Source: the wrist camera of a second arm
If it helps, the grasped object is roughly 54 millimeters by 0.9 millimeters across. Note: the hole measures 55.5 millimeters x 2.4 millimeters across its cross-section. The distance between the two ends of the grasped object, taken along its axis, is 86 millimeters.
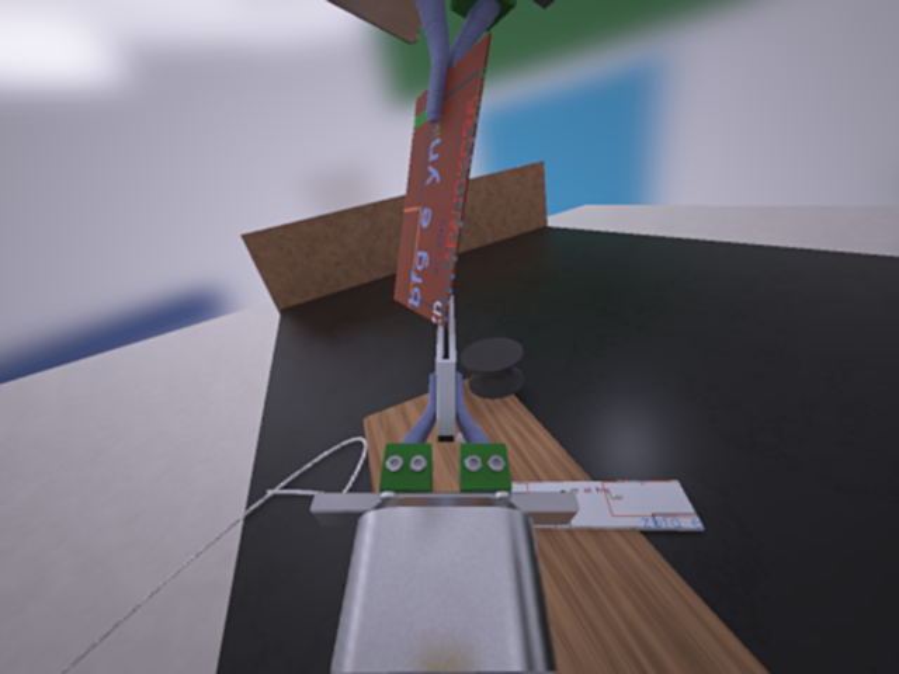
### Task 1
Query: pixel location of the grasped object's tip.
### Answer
[415, 311]

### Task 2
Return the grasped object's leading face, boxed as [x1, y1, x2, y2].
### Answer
[394, 299, 444, 326]

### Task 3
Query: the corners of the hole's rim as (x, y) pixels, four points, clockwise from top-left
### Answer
[443, 297], [448, 297], [449, 358], [442, 358]

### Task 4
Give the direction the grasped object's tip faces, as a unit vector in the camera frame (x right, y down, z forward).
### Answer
[-0.15, 0.96, 0.24]

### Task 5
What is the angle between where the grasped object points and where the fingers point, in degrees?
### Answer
0°

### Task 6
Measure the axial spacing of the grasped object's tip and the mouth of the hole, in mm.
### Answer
5.6 mm

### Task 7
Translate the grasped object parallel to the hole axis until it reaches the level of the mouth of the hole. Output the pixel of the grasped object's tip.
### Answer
[416, 323]

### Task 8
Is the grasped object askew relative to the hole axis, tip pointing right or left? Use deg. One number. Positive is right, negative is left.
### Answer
-9

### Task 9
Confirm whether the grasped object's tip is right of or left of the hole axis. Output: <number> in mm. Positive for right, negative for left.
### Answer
-12.8

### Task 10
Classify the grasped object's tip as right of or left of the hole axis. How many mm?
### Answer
left, 12.8 mm

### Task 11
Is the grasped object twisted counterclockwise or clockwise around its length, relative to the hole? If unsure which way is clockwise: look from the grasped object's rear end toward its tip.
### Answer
counterclockwise

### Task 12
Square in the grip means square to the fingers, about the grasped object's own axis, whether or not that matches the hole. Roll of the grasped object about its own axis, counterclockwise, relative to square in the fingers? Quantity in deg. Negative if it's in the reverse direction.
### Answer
0

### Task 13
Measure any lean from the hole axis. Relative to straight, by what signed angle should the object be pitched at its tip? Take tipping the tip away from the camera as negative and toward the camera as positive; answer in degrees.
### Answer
-15°

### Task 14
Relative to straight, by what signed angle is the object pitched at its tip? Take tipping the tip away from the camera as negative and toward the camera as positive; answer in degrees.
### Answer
+15°
